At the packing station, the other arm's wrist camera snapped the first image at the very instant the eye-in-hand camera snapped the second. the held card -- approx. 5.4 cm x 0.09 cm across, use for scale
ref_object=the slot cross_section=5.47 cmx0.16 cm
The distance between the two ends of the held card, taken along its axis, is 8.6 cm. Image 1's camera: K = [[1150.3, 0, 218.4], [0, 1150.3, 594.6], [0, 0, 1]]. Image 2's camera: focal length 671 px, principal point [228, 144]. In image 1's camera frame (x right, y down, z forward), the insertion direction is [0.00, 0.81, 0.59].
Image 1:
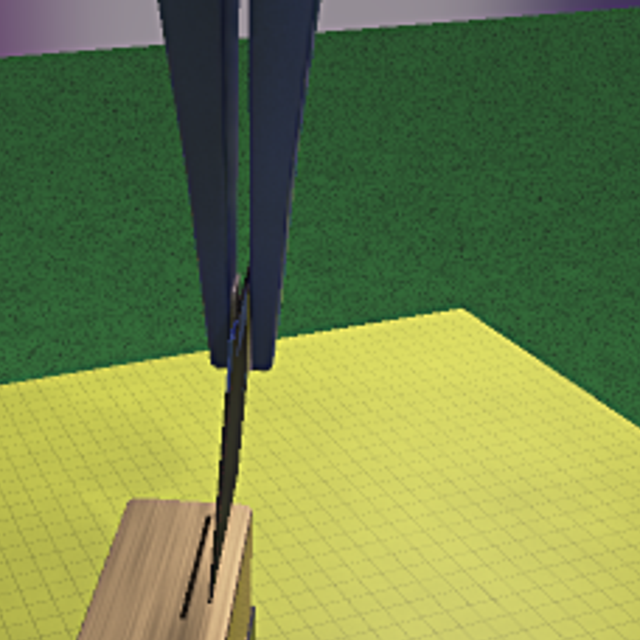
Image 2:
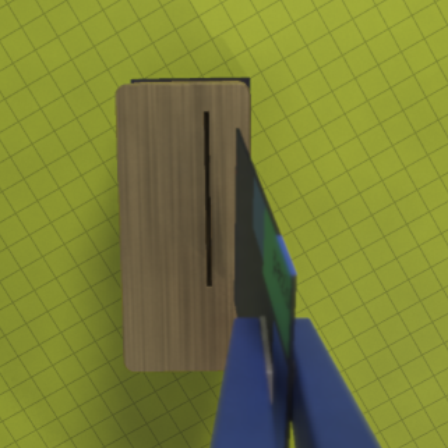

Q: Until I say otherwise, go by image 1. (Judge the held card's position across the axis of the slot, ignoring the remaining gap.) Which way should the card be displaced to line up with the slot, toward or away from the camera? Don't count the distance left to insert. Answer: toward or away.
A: away

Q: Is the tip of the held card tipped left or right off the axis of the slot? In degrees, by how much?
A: left, 3°

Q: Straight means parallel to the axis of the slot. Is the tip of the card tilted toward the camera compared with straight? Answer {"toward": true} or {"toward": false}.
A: {"toward": false}

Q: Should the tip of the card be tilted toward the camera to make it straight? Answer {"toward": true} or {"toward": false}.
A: {"toward": true}

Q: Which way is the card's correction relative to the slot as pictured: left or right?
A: Left

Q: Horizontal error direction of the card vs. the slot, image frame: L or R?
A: R
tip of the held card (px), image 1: [223, 535]
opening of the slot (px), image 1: [196, 563]
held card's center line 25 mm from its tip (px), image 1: [229, 470]
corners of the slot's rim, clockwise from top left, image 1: [206, 516], [211, 517], [185, 617], [180, 616]
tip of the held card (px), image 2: [236, 217]
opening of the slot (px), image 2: [207, 200]
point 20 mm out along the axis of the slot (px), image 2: [205, 214]
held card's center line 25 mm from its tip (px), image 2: [246, 256]
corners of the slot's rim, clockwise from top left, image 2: [203, 114], [208, 114], [211, 284], [206, 284]
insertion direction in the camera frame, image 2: [0.00, -0.11, 0.99]
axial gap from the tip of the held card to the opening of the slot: 12 mm
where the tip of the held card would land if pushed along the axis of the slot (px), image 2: [235, 209]
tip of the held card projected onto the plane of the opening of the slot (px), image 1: [223, 571]
